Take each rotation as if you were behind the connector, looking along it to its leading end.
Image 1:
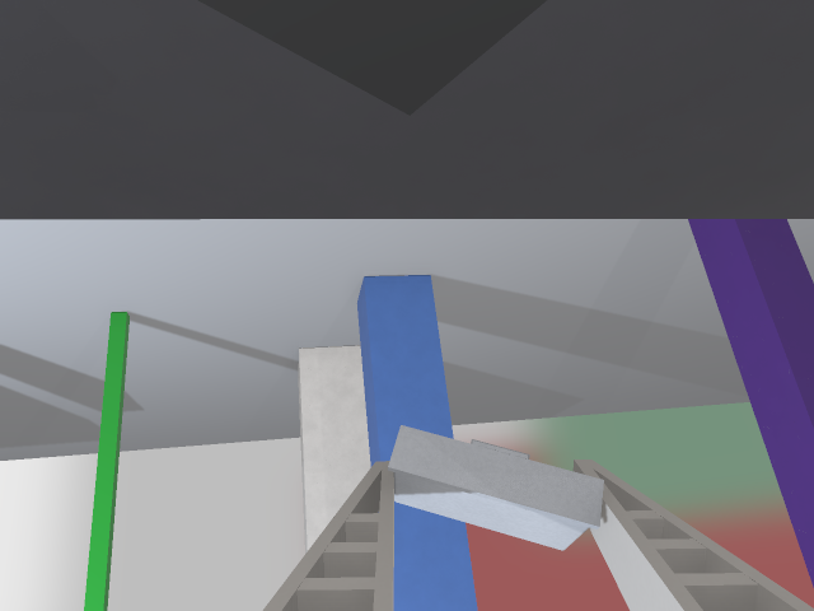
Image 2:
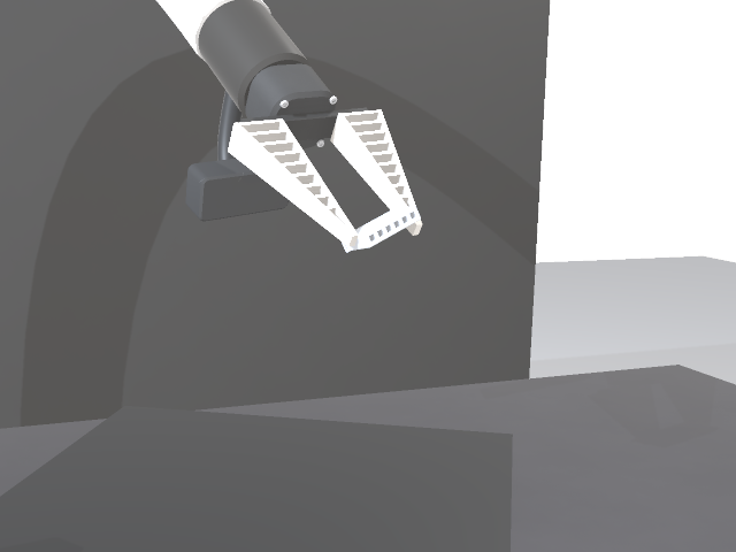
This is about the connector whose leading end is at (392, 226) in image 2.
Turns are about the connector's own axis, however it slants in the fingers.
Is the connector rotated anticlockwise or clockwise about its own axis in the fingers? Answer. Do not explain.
Clockwise

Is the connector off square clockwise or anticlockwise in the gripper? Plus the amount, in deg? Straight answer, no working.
Clockwise, 16°
